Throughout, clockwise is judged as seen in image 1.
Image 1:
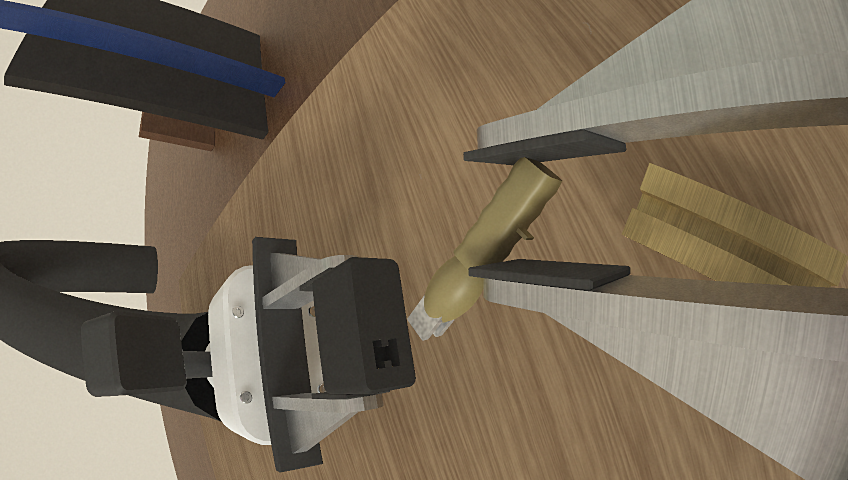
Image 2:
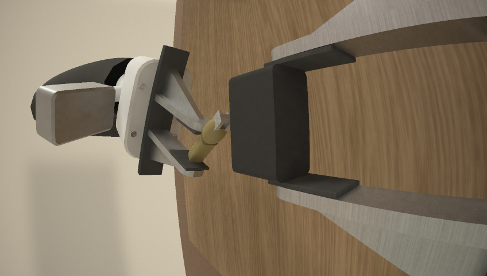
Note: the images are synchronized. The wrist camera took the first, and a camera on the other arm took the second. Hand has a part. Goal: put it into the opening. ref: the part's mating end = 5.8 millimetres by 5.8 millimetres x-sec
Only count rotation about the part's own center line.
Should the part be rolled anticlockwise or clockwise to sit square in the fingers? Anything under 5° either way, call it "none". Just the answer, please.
Anticlockwise
